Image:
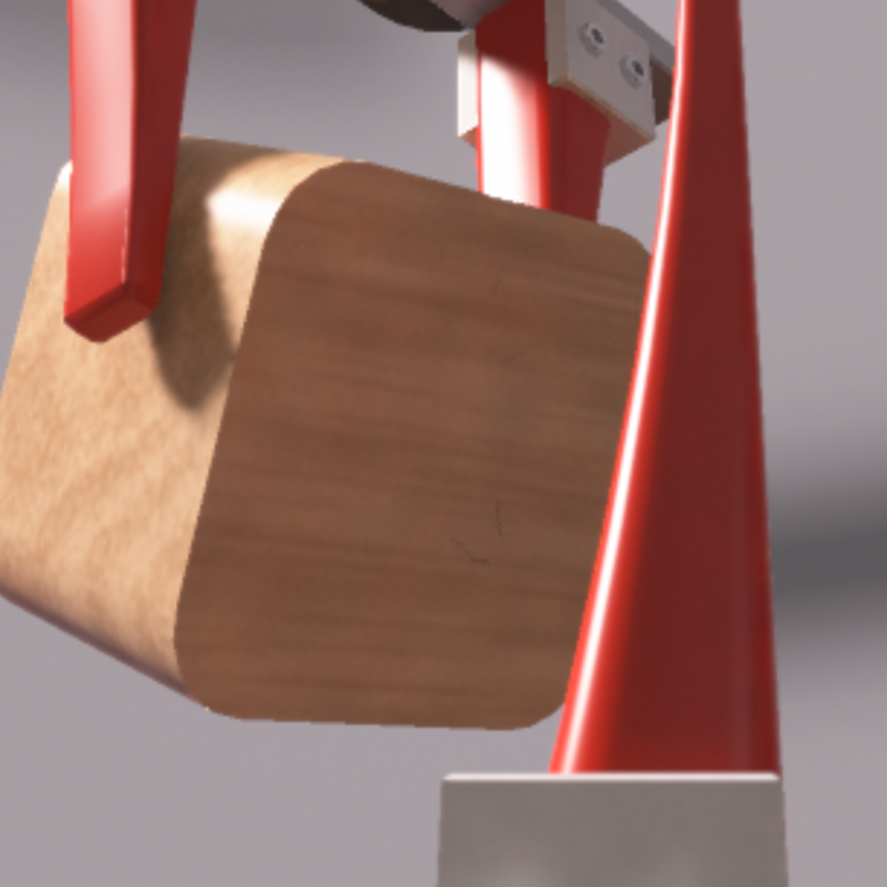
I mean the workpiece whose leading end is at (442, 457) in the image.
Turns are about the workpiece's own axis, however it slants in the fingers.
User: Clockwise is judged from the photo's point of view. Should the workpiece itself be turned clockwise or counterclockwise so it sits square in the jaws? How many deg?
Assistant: Clockwise, 15.4°
